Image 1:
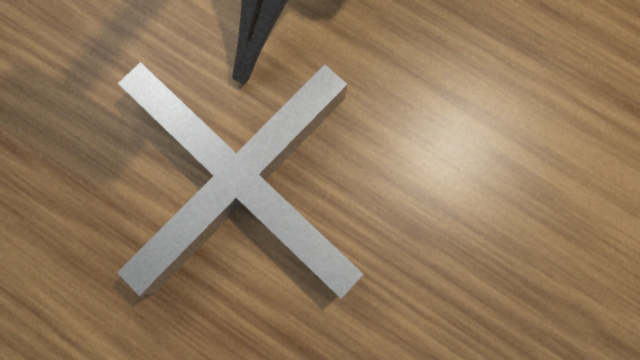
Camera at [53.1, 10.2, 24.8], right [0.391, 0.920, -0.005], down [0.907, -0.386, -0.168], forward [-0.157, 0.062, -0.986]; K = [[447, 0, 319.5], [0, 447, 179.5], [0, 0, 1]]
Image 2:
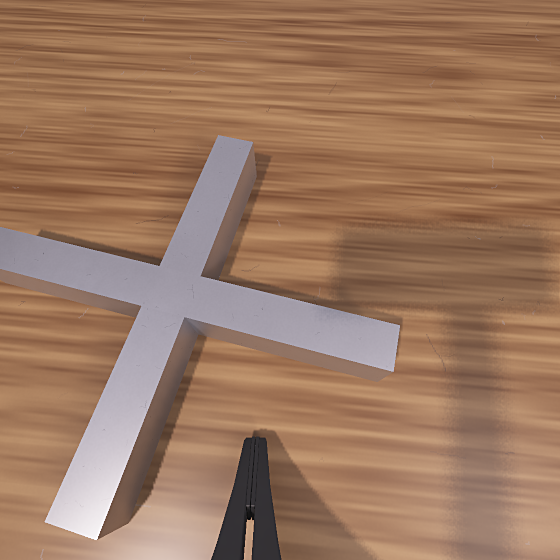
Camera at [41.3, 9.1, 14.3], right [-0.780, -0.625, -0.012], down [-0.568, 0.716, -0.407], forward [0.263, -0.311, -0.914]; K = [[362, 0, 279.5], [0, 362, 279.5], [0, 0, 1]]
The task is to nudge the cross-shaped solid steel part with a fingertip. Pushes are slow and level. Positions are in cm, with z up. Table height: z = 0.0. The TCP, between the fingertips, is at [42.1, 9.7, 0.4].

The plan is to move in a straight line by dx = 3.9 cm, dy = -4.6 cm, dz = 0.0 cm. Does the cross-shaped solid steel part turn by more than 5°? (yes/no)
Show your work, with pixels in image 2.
The push goes from [256, 442] to [256, 285].
In image 2, it goes mostly up.
The center of mass is at [179, 301]. Projected to the push's height, it's at [184, 307].
The push's line passes right of the center of mass.
Pushing up, right of the center of mass, turns it counterclockwise.
Answer: yes
